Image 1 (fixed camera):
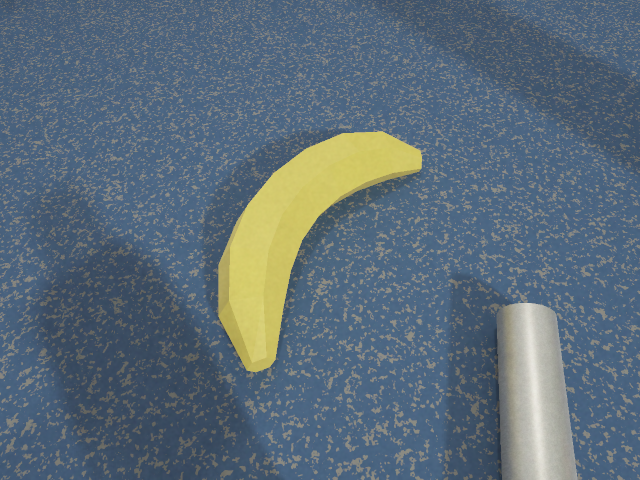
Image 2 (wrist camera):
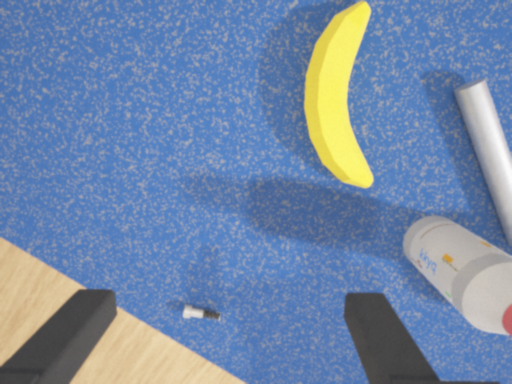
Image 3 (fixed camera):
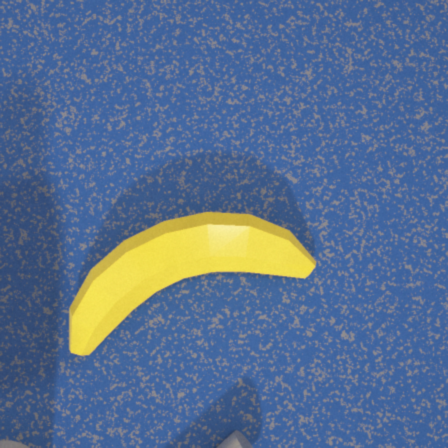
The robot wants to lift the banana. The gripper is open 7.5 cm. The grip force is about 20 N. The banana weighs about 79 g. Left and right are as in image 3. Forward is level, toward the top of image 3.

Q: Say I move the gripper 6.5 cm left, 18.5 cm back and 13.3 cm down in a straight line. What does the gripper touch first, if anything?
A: The bottle
